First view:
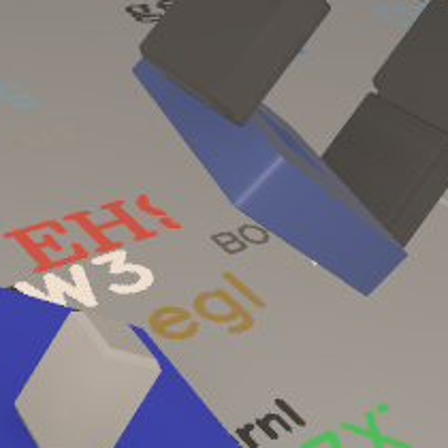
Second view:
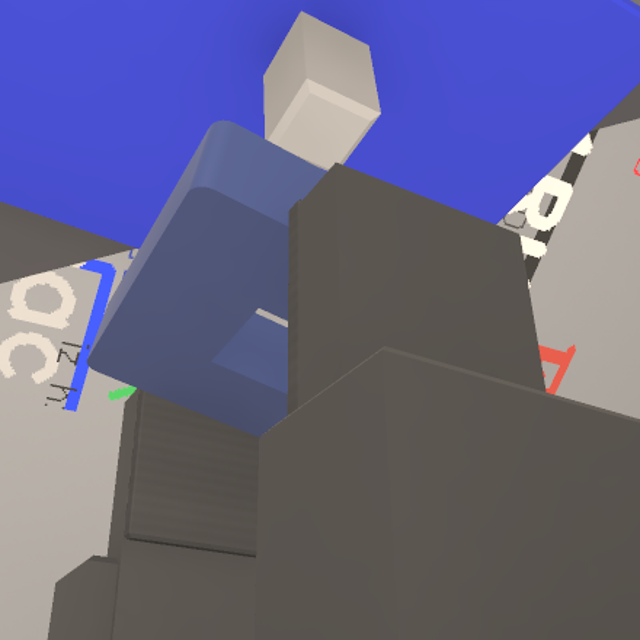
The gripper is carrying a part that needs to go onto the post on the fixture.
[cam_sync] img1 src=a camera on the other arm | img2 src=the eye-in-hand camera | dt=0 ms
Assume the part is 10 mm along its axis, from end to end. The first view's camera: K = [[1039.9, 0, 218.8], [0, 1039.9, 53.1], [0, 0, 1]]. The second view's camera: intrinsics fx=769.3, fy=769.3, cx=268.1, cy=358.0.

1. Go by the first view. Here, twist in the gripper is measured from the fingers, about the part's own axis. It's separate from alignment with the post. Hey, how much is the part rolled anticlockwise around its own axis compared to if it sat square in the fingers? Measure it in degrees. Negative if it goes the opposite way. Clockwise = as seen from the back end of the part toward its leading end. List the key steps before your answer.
Across its leading end, its midline runs from (197,118) to (308,258)
Square in the fingers, that would run from (198,119) to (306,256)
So it's rolled about 1° anticlockwise
Answer: 1
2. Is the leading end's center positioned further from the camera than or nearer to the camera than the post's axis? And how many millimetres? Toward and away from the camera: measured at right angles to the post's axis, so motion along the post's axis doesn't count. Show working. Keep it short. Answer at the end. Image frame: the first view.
The first view: leading end at (247,182), post at (119,335)
The second view: leading end at (297,295), post at (322,133)
Let g be the gap along the axis, d the offset away from the first view's camera, and s the offset to the right in the first view
s ≈ 5.0 mm
In the first view it looks 34.1 mm out along the axis: 0.95 g + 0.32 d = 34.1
In the second view it looks 20.3 mm out along the axis: 0.6 g + 0.79 d + 0.14 s = 20.3
Solving: g = 37.0 mm, d = -3.3 mm
Answer: nearer, 3.3 mm
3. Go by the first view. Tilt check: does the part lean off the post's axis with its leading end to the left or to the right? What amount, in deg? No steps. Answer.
left, 12°
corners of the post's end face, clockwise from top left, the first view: (82,311), (127,324), (156,359), (110,347)
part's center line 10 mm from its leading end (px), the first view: (286,141)
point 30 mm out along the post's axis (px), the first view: (205,197)
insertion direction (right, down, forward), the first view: [-0.53, 0.85, 0.05]
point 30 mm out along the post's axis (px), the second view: (335,264)
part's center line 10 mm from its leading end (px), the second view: (284,355)
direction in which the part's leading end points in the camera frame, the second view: [0.18, -0.81, 0.55]
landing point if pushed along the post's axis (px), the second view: (288,127)
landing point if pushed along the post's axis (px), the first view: (139,355)
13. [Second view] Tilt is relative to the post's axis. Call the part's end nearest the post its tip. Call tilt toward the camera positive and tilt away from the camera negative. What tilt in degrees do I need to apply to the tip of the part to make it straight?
-2°
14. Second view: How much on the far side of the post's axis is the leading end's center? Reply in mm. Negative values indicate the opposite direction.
-1.9
